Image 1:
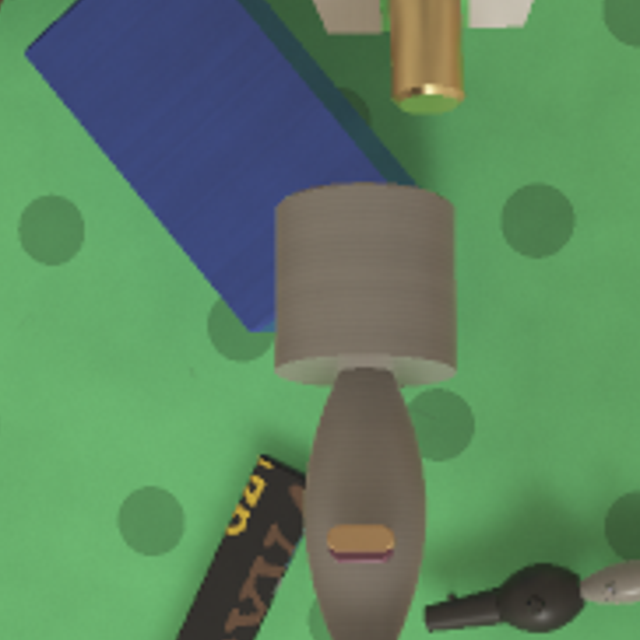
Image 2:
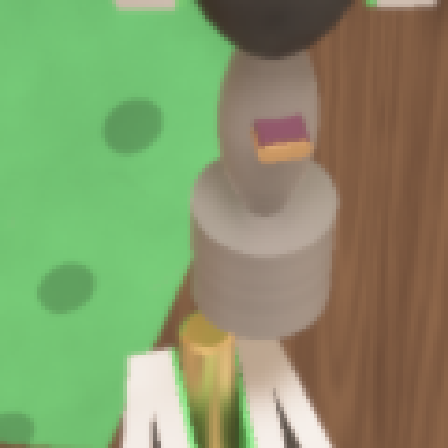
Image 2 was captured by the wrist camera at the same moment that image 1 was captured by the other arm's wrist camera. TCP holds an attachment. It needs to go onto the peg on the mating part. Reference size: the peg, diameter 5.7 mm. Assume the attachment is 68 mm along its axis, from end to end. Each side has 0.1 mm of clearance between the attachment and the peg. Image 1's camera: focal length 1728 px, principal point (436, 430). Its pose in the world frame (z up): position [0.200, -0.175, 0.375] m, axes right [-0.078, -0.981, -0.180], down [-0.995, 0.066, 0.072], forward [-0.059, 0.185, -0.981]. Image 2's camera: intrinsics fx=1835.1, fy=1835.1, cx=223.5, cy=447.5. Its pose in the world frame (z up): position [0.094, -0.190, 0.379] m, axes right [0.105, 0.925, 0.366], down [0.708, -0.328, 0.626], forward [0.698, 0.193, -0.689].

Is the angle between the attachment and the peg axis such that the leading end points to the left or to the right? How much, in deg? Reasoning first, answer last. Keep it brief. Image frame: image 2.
Leading end at (260, 287)
30 mm back along its center line: (269, 63)
If it were straight, that would be at (256, 63)
The difference has a component of 13.2 px to the right
At about 11.75 px/mm, that's 13.2 / 11.75 = 1.1 mm
Its rear end leans asin(1.1 / 30) = 2° that way, so its leading end points to the left
Answer: 2° left

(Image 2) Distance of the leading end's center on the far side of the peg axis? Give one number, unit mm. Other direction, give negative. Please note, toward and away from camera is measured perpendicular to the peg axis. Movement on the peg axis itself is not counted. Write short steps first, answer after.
Image 2: leading end at (260, 287), peg at (207, 329)
Image 1: leading end at (366, 207), peg at (429, 104)
Let g be the gap along the axis, d the offset away from image 2's camera, and s the offset to the right in image 2
s ≈ 5.5 mm
In image 2 it looks 3.8 mm out along the axis: 0.62 g + 0.79 d - 0.02 s = 3.8
In image 1 it looks 7.5 mm out along the axis: 0.95 g + 0.32 d - 0.06 s = 7.5
Solving: g = 8.9 mm, d = -2.1 mm
Answer: -2.1

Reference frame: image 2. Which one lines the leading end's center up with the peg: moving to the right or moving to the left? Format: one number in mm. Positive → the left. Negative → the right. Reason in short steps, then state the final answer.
Leading end at (260, 287), peg at (207, 329)
Gap along the axis ≈ 9.0 mm
Pushed straight on, it lands at (261, 343)
Its miss has a component of 53.7 px to the right
Scale that way ≈ 9.71 px/mm
Offset = 53.7 / 9.71 = 5.5 mm
Answer: +5.5
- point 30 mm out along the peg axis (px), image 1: (444, 482)
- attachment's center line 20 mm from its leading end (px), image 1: (365, 467)
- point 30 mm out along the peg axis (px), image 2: (195, 123)
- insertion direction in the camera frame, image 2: [0.03, 0.56, 0.83]
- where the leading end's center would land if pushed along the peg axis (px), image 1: (362, 94)

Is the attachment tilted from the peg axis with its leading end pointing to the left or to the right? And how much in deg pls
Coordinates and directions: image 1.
2° right

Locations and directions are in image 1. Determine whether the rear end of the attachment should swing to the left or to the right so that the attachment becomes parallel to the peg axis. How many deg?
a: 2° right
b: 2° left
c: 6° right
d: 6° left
a
